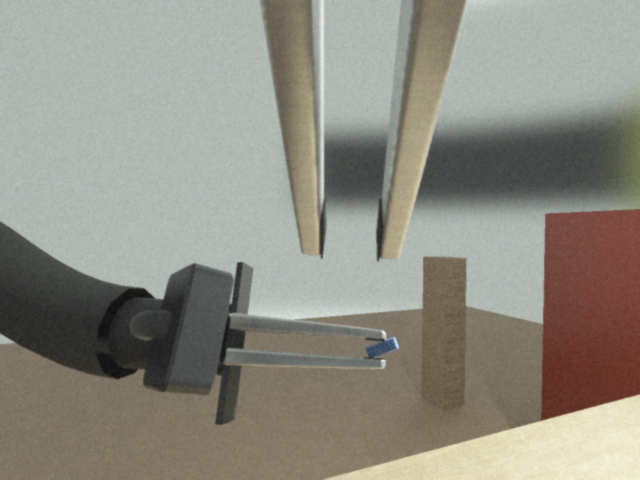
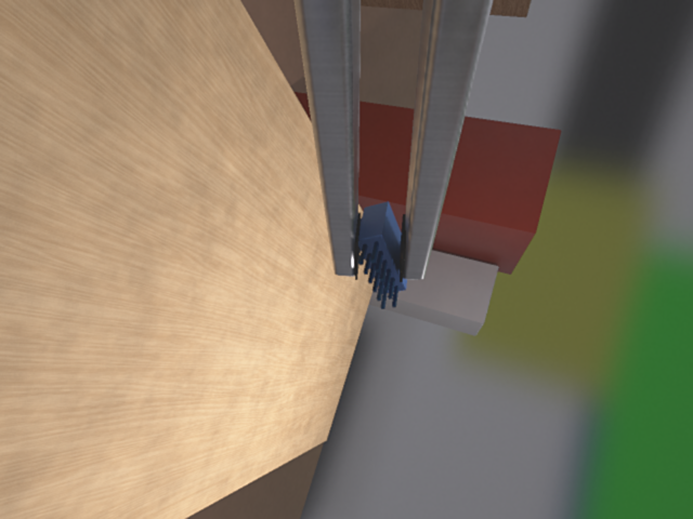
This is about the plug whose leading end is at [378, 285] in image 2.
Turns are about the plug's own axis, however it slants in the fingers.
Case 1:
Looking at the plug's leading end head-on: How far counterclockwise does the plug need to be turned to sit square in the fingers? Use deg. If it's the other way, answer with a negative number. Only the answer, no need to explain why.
-22.1
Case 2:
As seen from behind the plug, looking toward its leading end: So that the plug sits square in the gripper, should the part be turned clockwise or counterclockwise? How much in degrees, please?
Counterclockwise, 22.1°
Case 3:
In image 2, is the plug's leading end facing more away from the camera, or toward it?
Toward
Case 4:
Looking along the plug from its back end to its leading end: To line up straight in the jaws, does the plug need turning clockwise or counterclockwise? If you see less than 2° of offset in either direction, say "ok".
Counterclockwise
